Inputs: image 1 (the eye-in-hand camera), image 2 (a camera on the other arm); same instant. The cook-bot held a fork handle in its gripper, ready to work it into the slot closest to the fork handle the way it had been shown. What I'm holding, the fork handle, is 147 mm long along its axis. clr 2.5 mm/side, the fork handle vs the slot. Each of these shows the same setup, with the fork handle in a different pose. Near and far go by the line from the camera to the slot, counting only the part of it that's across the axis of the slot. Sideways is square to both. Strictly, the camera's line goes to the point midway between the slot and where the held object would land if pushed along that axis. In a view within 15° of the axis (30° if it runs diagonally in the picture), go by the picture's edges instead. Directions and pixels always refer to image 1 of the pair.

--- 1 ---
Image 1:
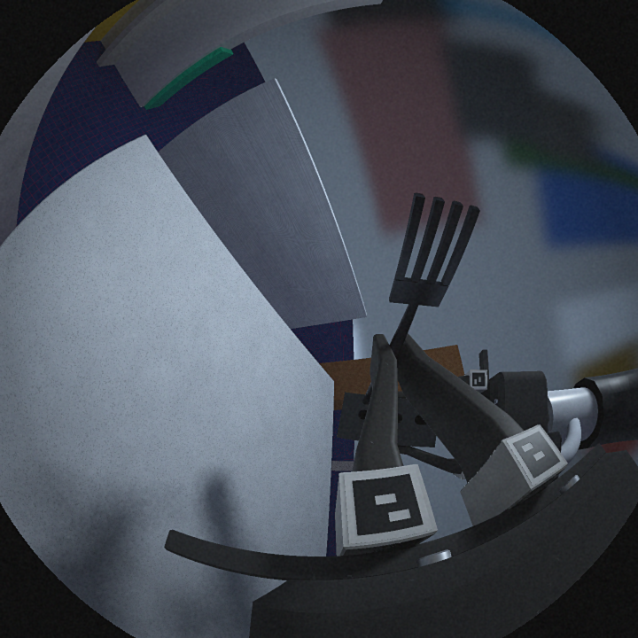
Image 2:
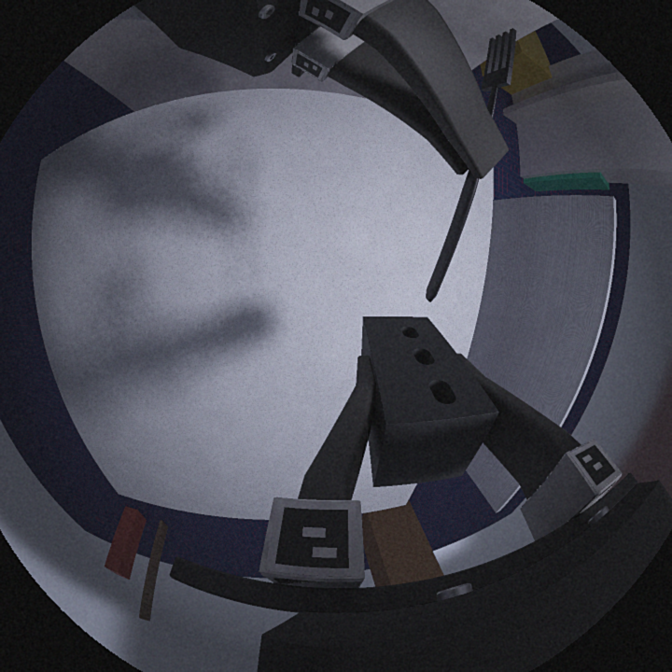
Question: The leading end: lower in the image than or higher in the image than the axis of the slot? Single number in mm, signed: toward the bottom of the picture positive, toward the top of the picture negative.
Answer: -7
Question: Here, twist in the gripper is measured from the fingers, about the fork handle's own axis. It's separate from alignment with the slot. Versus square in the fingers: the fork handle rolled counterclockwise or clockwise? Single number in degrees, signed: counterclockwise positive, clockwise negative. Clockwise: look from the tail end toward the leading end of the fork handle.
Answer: -7
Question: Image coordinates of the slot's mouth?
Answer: [366, 415]
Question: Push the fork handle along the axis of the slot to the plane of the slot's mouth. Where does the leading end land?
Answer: [367, 406]

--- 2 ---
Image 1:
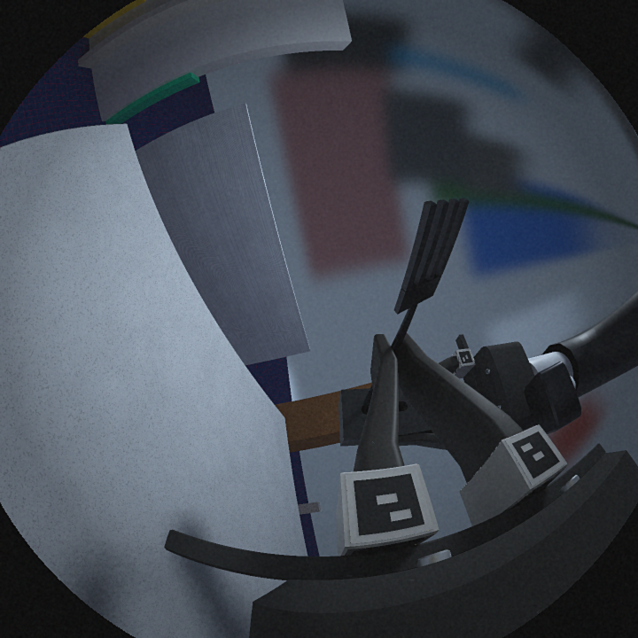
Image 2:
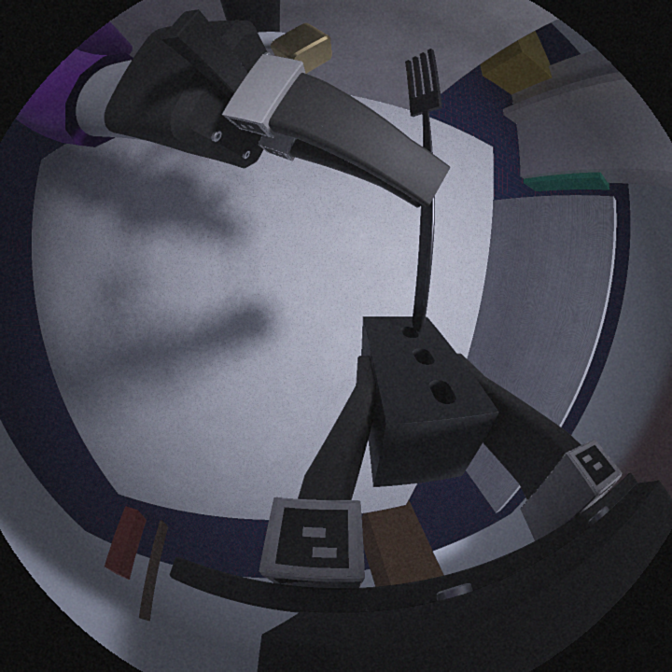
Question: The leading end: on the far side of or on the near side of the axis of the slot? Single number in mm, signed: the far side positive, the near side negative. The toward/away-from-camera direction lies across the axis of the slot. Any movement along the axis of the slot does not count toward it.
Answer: 3
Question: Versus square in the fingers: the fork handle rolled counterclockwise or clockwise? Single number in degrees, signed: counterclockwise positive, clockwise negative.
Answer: 28
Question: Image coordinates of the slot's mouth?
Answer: [370, 409]
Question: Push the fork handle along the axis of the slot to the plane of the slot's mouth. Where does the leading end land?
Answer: [366, 403]

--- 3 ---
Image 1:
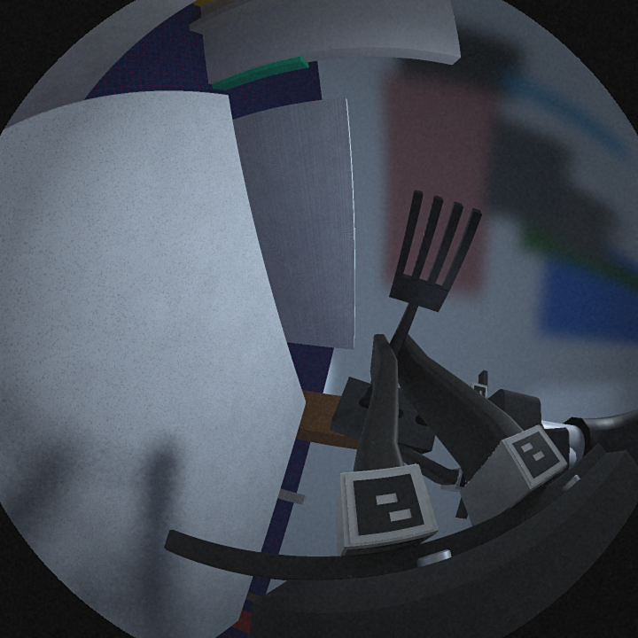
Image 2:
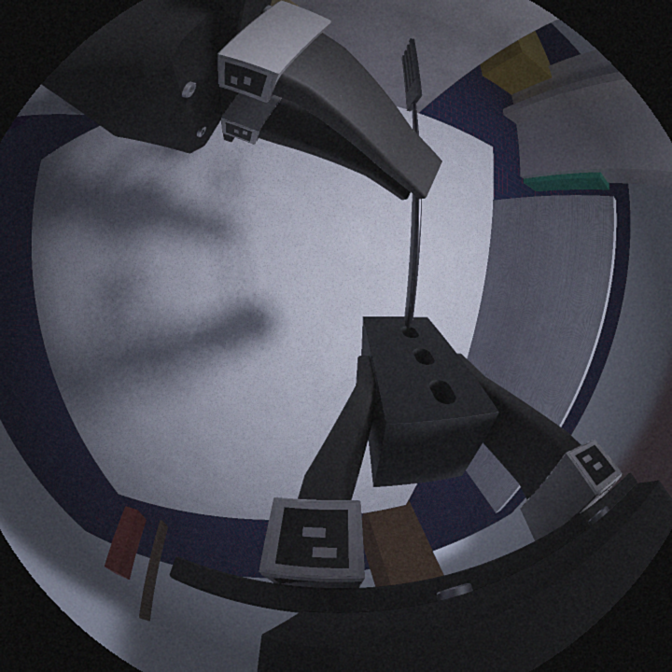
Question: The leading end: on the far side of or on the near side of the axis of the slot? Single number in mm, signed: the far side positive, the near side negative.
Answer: -1
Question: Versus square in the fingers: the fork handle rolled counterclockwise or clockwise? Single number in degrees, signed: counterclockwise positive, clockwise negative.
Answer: -23
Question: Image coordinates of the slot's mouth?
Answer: [367, 403]
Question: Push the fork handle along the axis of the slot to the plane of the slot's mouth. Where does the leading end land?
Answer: [366, 404]

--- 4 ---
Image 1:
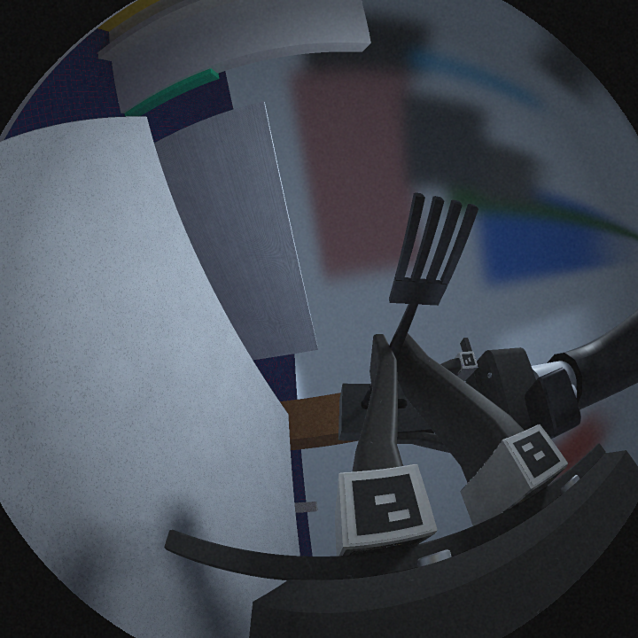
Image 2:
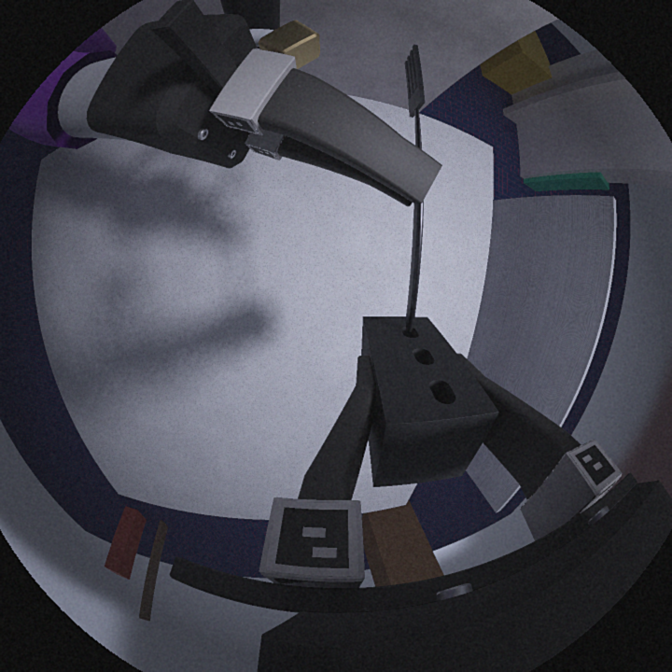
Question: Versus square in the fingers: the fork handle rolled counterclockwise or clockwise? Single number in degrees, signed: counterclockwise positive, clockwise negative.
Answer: -4
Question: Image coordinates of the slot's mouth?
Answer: [369, 404]
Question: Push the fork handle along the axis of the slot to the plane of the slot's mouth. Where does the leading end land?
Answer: [366, 404]

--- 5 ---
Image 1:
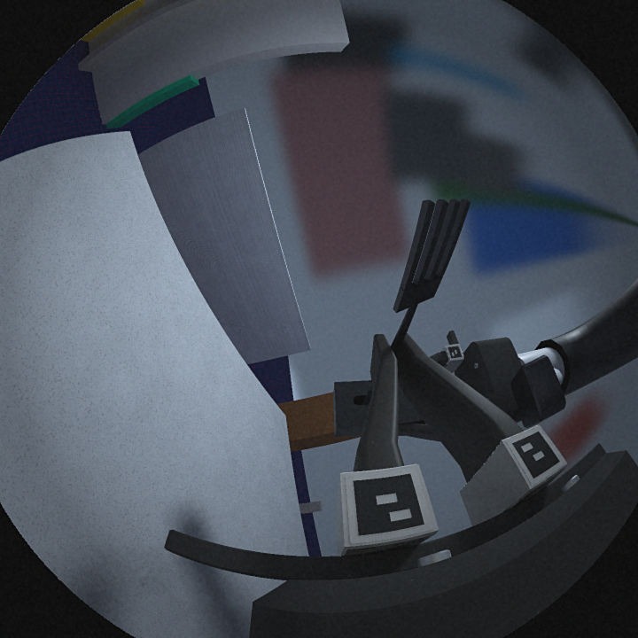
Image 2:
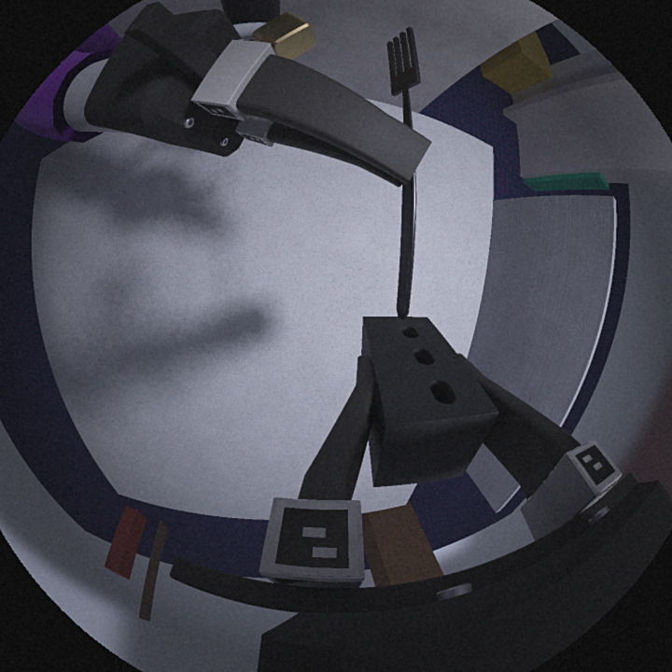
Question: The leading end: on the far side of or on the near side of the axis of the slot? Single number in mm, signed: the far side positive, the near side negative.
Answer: -4
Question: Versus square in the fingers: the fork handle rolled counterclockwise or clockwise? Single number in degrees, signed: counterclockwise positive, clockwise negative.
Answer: 24
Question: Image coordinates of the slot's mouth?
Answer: [361, 400]
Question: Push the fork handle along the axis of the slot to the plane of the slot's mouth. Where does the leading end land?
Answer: [365, 406]
